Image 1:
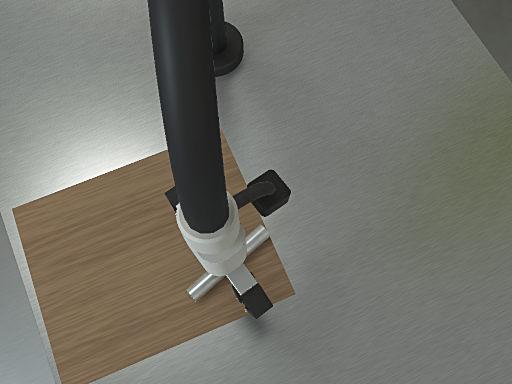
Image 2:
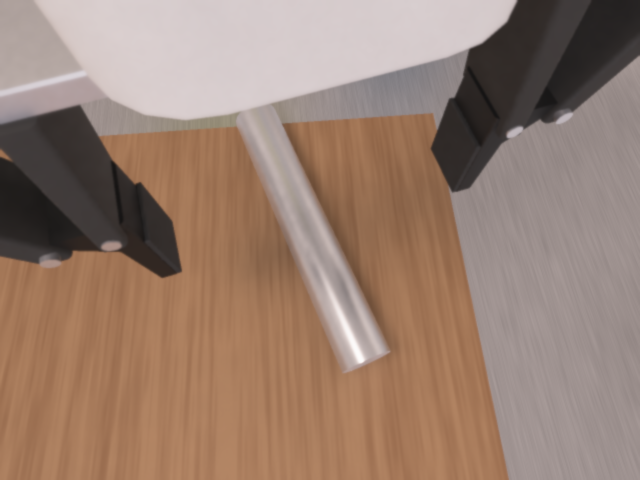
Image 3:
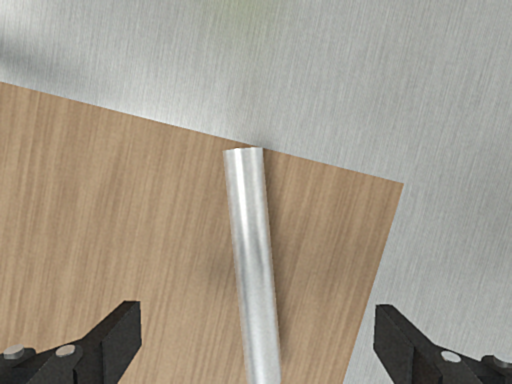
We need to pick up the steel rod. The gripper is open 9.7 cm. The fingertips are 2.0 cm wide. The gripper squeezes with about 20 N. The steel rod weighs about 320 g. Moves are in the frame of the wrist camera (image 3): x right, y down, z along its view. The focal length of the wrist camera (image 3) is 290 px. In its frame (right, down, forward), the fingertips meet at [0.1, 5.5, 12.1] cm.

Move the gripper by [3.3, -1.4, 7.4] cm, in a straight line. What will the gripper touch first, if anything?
The table

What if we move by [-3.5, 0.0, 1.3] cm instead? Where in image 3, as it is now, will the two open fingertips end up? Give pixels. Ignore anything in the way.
[76, 310] and [286, 314]

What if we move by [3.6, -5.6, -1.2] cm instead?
[224, 188] and [482, 191]
